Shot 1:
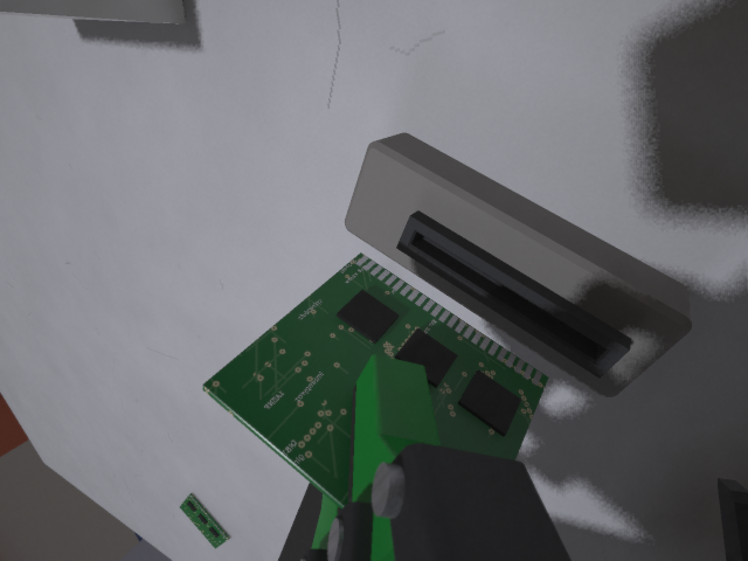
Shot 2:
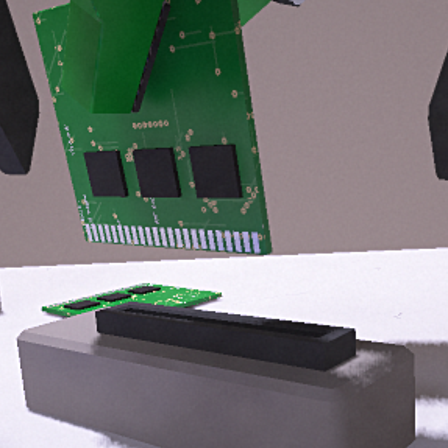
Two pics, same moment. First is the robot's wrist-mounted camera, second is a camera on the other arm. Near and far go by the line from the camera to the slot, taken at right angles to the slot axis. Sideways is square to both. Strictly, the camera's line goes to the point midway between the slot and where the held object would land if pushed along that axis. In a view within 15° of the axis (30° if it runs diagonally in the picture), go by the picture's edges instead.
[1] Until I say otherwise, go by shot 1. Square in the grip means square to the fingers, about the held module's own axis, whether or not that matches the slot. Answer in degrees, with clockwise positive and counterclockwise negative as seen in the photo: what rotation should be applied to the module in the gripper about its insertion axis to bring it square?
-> +3°
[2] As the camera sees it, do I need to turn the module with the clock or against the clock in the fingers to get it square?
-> with
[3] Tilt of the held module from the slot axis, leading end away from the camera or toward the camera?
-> toward
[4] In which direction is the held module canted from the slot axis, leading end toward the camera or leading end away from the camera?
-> toward
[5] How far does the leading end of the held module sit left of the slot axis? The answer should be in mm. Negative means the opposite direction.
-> 6.7
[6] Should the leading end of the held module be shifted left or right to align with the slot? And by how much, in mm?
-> 6.7 mm right
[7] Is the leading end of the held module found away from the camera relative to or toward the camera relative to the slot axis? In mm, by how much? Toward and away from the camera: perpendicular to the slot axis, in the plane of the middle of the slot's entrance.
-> 3.1 mm away
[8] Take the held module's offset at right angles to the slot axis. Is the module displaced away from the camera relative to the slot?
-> Yes
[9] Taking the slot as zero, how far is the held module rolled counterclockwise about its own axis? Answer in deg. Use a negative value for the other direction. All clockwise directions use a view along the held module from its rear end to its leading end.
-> -1
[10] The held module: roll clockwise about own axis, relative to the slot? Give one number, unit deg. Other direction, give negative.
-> 1
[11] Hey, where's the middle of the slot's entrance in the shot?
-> (500, 293)
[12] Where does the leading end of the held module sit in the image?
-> (448, 312)
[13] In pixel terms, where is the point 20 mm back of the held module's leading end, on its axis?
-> (401, 373)
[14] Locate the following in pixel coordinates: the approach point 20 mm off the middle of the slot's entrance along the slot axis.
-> (471, 336)
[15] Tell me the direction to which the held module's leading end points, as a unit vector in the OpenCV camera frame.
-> [0.55, -0.52, 0.66]
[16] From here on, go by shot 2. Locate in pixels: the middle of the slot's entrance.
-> (211, 319)
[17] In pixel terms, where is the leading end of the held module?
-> (169, 246)
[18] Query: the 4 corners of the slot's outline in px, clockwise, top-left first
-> (116, 309), (129, 305), (330, 330), (317, 336)
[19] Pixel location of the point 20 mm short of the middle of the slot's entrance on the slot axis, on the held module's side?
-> (203, 214)
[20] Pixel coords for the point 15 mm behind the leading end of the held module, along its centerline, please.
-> (153, 168)
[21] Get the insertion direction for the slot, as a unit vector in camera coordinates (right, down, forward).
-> [0.06, 0.97, 0.22]
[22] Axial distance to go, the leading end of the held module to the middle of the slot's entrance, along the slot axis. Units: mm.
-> 14.1 mm
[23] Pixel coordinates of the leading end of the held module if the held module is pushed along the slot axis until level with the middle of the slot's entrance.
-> (175, 318)
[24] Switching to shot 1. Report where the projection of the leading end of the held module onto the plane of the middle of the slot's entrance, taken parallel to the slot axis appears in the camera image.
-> (470, 285)
